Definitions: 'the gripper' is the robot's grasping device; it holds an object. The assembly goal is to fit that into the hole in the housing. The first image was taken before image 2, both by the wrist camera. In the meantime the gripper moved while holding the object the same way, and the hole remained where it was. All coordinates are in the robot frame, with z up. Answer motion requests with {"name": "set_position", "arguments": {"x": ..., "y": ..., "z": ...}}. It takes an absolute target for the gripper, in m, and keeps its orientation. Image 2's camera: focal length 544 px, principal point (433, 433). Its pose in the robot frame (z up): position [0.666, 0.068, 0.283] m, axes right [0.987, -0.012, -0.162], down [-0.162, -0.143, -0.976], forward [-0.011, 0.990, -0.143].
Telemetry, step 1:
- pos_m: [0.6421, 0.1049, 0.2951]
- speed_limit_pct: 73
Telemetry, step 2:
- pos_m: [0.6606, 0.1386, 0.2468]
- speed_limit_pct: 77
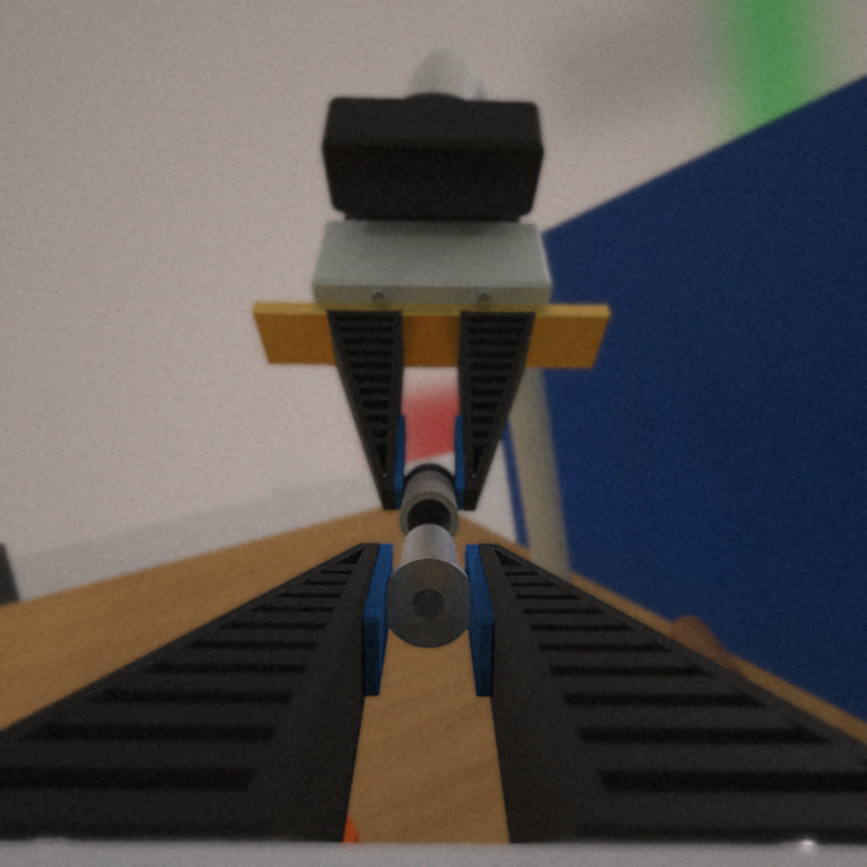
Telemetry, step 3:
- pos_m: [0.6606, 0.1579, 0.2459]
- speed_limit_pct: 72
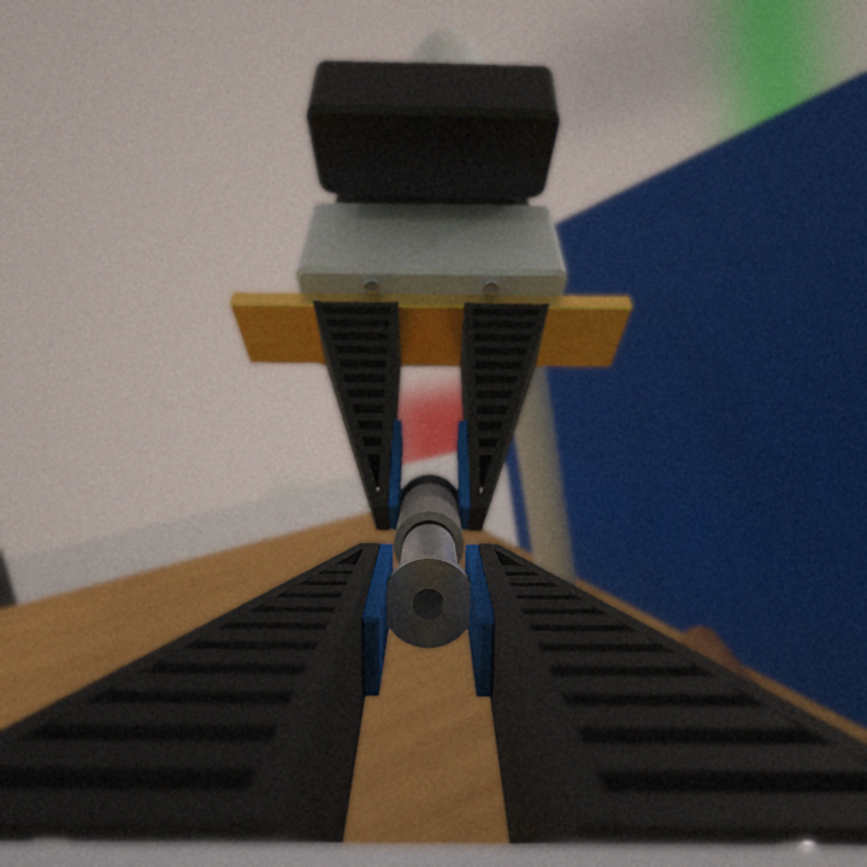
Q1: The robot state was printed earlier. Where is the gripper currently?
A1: [0.6606, 0.1579, 0.2459]
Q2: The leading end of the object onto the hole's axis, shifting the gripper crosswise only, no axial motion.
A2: {"name": "set_position", "arguments": {"x": 0.6606, "y": 0.1579, "z": 0.2459}}
